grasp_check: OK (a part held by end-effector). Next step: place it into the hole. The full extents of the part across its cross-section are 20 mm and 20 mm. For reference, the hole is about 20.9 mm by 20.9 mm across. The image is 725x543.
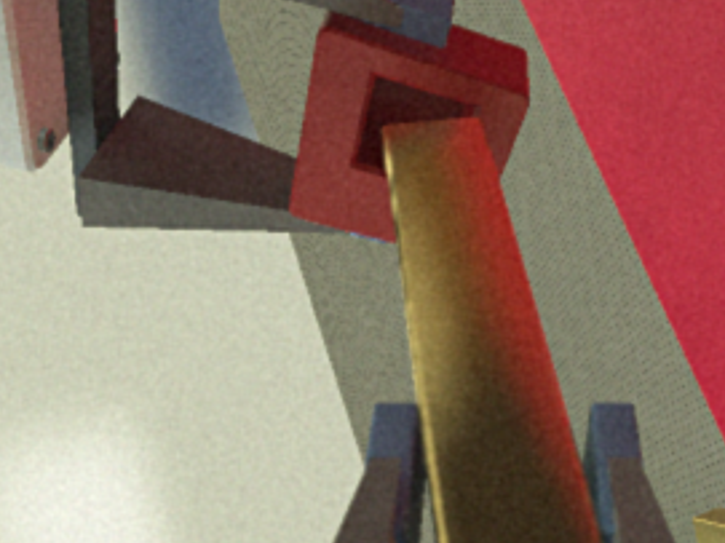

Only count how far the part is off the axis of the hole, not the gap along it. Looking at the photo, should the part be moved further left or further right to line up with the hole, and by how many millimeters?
Further left, 5.2 mm
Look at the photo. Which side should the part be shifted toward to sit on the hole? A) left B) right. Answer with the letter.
A
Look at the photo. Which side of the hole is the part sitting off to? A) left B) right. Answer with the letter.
B
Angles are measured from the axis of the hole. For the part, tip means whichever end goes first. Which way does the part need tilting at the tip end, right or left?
Right
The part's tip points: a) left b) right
a
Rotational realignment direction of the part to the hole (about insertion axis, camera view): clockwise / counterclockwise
clockwise
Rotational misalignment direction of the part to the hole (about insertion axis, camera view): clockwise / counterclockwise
counterclockwise
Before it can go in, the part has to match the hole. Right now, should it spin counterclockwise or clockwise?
clockwise
